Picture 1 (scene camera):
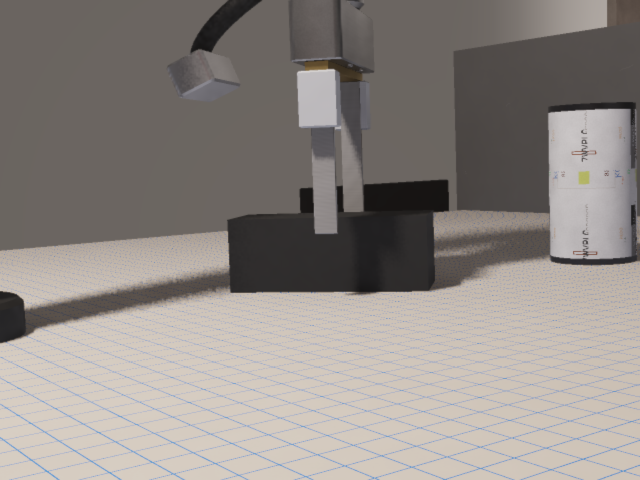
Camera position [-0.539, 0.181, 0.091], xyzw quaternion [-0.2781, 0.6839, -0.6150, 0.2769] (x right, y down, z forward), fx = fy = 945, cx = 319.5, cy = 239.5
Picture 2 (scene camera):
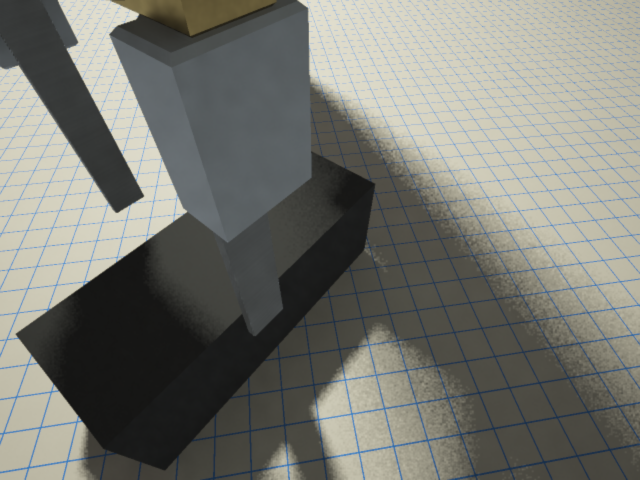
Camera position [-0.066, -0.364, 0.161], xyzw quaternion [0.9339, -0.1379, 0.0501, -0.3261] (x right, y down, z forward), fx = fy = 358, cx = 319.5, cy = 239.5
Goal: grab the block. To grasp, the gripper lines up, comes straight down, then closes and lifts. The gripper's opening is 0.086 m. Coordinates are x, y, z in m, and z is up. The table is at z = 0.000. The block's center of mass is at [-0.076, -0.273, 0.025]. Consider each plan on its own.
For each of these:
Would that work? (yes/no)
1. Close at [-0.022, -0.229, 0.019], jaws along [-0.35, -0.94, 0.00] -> no
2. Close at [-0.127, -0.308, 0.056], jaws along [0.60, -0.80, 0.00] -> no
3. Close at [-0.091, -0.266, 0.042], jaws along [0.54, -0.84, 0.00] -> yes
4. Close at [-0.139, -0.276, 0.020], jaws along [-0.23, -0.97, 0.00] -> no
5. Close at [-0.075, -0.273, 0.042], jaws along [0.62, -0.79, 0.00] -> yes
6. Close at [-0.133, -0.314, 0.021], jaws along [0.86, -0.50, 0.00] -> no
